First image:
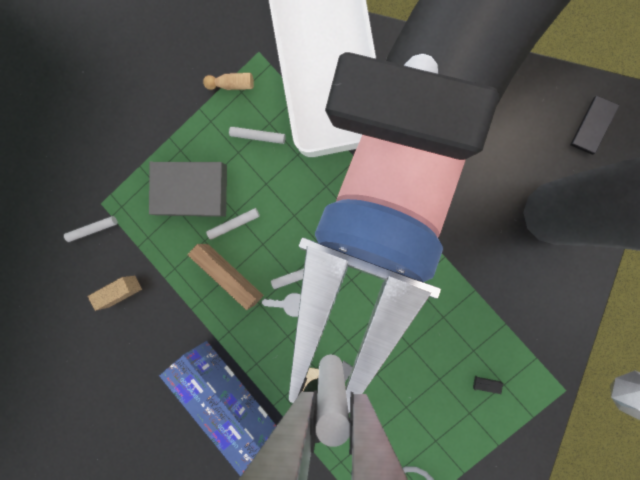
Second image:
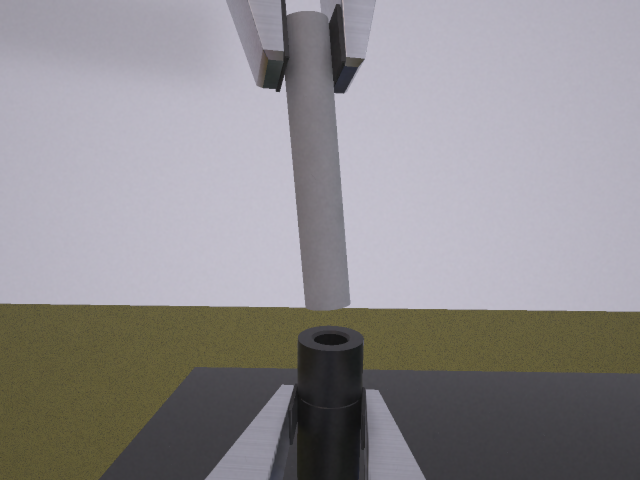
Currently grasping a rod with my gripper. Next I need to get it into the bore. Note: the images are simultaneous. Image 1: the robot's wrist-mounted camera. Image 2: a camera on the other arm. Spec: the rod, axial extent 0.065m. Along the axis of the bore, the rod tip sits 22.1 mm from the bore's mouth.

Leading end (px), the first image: (330, 366)
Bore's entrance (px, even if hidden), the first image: (311, 421)
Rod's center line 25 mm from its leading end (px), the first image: (331, 385)
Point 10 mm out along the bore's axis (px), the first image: (309, 428)
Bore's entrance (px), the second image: (330, 337)
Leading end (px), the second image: (327, 304)
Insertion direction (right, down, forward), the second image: [-0.02, 0.98, 0.18]
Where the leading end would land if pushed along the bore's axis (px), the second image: (326, 390)
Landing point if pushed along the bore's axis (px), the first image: (333, 357)

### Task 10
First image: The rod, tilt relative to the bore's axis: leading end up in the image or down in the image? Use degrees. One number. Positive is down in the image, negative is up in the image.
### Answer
-6.0

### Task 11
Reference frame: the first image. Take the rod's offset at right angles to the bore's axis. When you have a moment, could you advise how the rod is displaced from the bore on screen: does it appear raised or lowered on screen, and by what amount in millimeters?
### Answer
Raised, 32.6 mm

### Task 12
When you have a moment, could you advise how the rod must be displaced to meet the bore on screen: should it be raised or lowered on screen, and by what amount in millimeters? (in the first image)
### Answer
Lowered, 32.6 mm

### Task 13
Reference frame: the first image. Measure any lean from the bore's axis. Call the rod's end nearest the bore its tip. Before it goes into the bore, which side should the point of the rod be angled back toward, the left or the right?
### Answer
It should be angled back toward the right.

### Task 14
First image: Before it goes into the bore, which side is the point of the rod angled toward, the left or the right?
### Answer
It's angled toward the left.
